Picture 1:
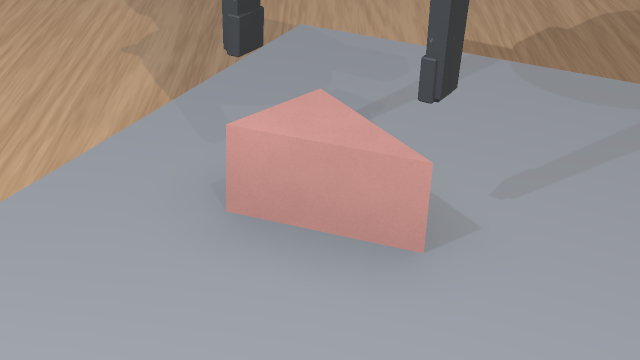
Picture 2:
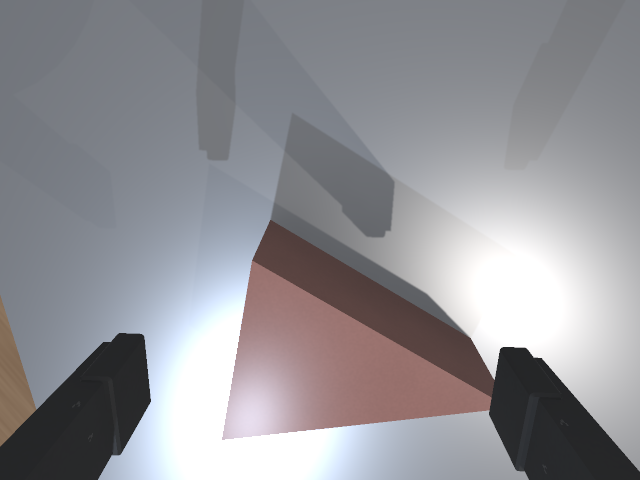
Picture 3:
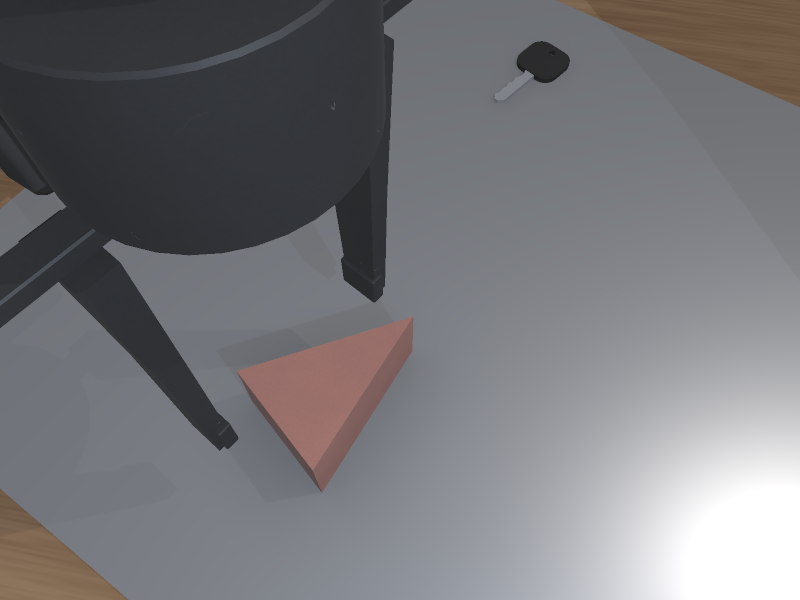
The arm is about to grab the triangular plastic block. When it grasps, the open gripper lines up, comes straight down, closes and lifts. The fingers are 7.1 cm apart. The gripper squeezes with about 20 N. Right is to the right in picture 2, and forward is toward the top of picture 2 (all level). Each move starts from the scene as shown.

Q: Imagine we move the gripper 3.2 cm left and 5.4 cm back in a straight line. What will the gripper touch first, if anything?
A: Nothing

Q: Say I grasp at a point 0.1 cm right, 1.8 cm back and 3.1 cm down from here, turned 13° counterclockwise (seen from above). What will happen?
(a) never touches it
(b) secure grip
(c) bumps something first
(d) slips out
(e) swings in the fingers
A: c

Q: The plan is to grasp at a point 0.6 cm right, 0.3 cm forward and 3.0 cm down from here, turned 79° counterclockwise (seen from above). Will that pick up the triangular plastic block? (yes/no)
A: yes
